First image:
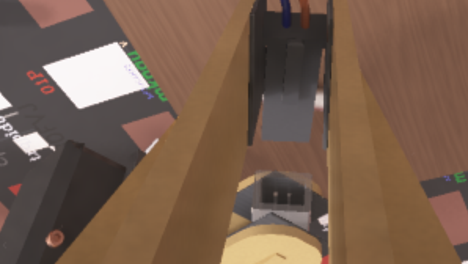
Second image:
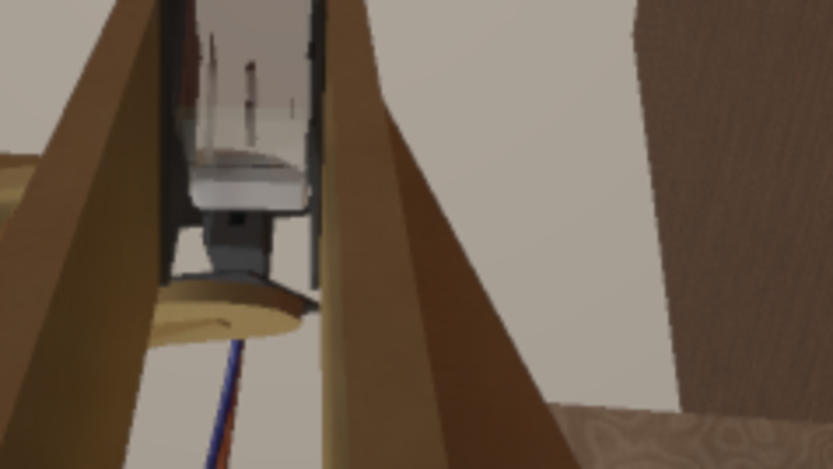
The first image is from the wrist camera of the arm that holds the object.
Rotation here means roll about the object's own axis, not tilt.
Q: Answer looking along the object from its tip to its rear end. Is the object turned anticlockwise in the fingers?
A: No
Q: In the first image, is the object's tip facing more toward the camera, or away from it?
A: Away
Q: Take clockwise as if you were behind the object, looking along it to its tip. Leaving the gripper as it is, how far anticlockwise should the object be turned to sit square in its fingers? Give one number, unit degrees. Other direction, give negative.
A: -3.3
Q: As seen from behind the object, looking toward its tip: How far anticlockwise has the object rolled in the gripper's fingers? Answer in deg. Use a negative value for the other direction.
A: 3.3
